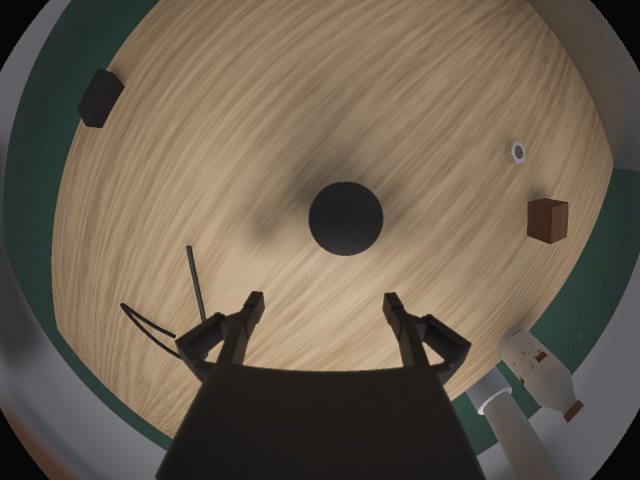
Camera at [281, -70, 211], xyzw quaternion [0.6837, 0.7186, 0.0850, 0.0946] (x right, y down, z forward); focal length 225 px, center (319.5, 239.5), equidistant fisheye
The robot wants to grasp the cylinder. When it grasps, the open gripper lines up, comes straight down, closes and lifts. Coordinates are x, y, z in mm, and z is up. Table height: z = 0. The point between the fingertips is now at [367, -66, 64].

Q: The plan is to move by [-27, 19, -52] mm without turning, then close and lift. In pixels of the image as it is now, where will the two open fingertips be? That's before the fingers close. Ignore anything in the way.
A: [297, 248] and [393, 249]

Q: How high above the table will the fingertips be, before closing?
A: 12 mm

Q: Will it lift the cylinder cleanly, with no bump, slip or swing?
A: No
